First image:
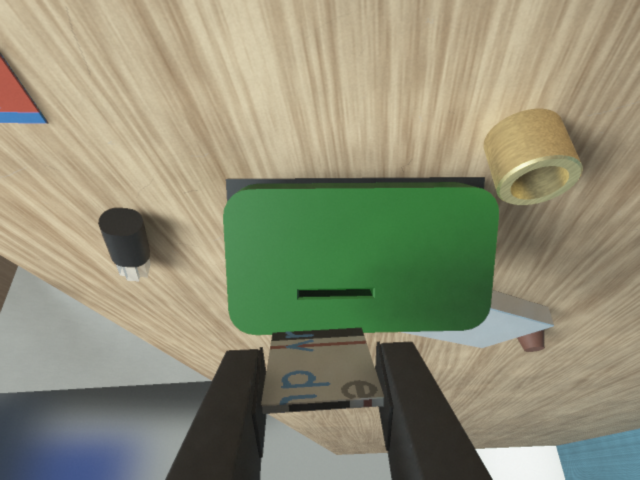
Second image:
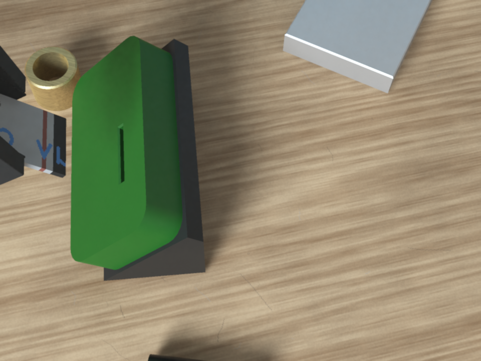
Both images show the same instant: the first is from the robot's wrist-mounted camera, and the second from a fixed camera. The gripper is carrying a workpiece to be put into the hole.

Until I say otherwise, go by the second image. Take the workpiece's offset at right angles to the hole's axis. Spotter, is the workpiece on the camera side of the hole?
Yes
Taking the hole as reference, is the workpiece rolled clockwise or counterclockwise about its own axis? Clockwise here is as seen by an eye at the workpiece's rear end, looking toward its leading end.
Counterclockwise
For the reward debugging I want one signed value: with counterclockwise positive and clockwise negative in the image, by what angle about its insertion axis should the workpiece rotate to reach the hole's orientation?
-2°
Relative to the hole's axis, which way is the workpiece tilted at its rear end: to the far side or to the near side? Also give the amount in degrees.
1° to the far side
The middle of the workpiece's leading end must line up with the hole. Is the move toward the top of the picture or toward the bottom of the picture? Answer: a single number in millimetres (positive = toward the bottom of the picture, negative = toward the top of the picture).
-5
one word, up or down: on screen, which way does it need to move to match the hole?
up
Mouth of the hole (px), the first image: (336, 293)
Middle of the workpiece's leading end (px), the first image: (317, 333)
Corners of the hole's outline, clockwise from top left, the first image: (298, 290), (373, 289), (373, 296), (299, 298)
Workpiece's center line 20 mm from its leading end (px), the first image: (320, 373)
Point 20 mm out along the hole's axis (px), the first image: (341, 319)
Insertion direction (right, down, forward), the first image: [-0.04, -0.22, 0.97]
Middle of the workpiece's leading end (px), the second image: (64, 147)
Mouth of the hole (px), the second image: (120, 153)
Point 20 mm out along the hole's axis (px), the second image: (76, 137)
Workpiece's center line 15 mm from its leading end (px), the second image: (26, 134)
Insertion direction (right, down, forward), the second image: [0.71, 0.26, 0.66]
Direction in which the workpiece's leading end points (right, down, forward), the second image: [0.71, 0.27, 0.65]
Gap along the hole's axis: 26 mm
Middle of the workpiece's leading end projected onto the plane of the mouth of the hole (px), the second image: (123, 167)
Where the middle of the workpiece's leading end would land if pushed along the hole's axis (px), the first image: (315, 298)
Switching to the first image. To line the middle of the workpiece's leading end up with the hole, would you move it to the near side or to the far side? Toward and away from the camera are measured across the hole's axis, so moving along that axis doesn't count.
Near side
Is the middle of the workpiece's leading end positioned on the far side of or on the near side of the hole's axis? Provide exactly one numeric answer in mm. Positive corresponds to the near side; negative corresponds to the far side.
-1
